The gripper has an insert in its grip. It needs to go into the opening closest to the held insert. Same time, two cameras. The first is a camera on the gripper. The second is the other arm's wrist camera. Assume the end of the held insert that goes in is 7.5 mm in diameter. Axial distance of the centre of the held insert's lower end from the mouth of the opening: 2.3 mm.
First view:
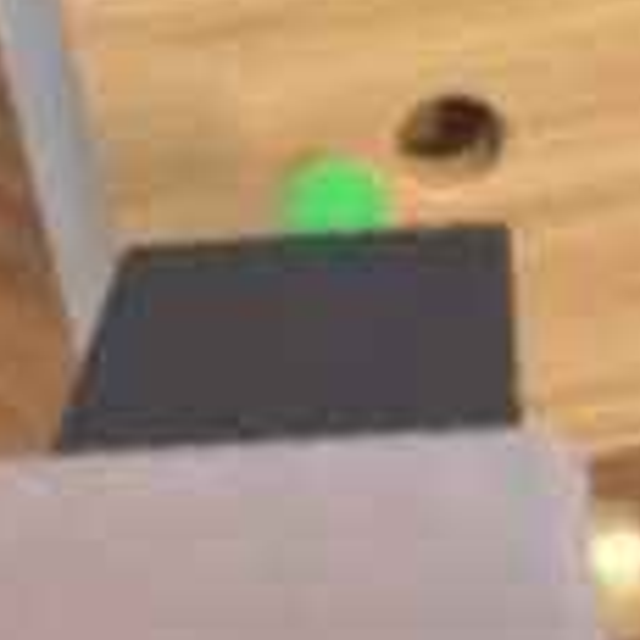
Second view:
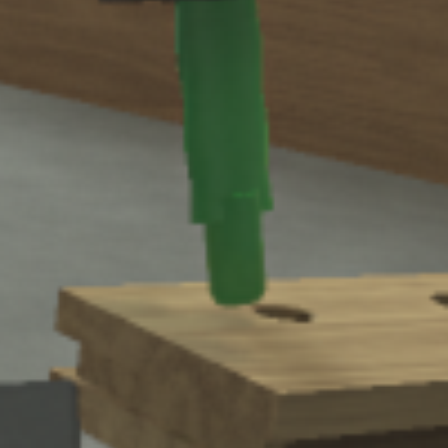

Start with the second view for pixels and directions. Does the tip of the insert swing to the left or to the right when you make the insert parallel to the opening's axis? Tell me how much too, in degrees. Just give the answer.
12° left
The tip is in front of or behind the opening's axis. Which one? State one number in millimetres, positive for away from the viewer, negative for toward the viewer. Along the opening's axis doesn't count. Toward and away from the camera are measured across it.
-7
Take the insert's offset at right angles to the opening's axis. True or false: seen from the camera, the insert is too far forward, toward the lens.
True
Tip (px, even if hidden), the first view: (337, 200)
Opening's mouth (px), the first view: (451, 146)
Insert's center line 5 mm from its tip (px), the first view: (335, 225)
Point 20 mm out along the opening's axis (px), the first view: (504, 277)
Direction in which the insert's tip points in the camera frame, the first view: [0.01, -0.37, 0.93]
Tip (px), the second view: (238, 300)
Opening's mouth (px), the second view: (284, 312)
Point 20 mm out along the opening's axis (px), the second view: (307, 165)
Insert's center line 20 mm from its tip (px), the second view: (226, 148)
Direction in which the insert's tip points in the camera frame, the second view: [0.10, 0.96, 0.24]
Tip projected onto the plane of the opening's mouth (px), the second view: (235, 317)
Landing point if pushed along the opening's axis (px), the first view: (333, 186)
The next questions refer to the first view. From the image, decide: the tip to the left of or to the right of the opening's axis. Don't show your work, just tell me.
Left
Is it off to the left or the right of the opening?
left
